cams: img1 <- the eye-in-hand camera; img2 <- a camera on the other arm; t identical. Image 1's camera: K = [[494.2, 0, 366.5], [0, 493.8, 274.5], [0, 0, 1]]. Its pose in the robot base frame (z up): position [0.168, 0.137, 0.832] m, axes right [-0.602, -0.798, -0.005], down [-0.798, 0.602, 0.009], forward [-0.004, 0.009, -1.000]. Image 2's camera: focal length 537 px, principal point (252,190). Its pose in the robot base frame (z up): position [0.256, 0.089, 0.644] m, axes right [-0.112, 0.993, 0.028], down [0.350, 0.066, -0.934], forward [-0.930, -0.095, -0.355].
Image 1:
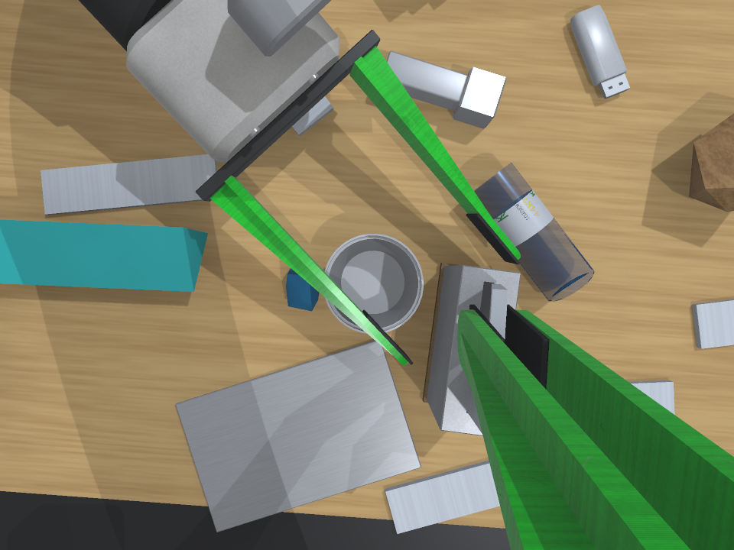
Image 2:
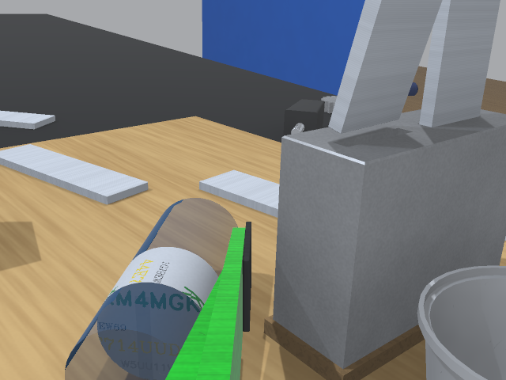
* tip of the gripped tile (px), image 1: (494,311)
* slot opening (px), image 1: (485,310)
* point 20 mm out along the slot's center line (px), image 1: (496,314)
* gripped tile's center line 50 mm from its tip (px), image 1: (495,321)
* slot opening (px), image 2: (374,136)
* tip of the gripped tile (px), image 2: (365,123)
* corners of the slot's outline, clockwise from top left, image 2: (332,142), (398,127), (413,131), (347,147)
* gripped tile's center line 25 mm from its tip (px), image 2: (397,25)
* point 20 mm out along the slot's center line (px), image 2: (383,55)
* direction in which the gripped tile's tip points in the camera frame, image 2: [-0.19, 0.84, 0.51]
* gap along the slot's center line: 2.8 mm
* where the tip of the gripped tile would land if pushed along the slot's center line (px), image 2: (364,133)
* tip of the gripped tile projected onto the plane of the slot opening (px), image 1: (492,311)

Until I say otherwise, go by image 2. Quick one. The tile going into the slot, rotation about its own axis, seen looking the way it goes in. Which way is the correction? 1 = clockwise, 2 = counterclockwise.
1

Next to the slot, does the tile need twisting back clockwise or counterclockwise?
clockwise

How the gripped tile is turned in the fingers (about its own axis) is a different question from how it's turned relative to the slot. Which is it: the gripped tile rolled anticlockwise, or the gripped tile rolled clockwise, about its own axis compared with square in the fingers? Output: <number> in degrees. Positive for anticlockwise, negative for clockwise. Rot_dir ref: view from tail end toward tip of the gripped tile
-4

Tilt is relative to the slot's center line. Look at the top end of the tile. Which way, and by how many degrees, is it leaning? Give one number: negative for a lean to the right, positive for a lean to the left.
-12°

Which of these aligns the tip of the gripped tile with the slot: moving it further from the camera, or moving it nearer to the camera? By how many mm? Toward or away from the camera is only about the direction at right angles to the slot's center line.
nearer, 2.1 mm

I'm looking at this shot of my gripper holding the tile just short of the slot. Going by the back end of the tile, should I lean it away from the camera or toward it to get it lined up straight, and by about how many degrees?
Away from the camera, 8°
